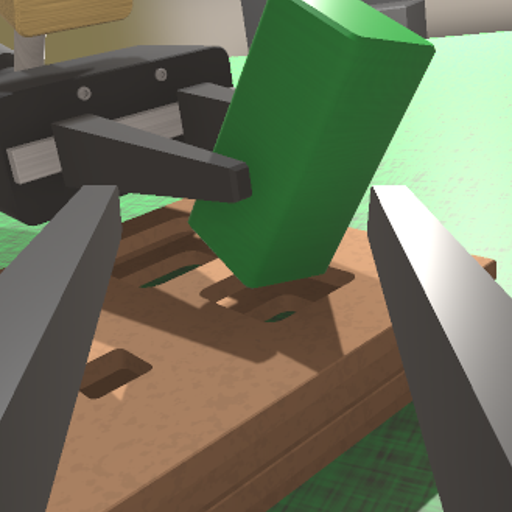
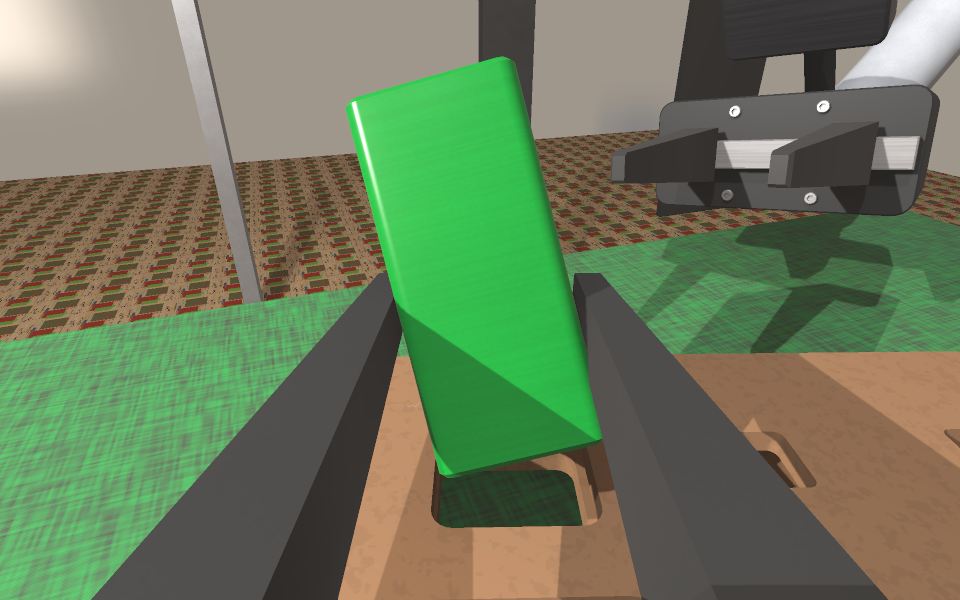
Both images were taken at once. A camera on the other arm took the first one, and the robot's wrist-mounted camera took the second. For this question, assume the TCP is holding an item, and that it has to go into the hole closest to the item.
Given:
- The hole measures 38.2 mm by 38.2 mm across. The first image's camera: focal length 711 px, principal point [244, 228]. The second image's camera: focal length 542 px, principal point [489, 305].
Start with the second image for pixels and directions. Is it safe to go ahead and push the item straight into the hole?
Not yet. Swing the item's upper end 16.4° to the right and 26.0° toward the viewer, pivoting on its tip. Shift the item 2.3 mm to the left and 4.7 mm away from the viewer. Then slide it straight in.
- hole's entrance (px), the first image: [276, 284]
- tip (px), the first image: [256, 249]
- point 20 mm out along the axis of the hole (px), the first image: [267, 226]
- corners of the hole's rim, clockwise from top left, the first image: [193, 293], [279, 252], [361, 275], [272, 325]
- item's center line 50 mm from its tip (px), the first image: [316, 107]
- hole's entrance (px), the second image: [512, 461]
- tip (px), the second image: [523, 438]
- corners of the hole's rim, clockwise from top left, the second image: [439, 412], [577, 410], [606, 525], [429, 528]
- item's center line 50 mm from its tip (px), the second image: [469, 224]
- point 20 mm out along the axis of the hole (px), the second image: [515, 396]
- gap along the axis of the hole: 12.0 mm
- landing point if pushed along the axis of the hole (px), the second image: [521, 476]
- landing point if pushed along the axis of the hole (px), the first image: [261, 283]
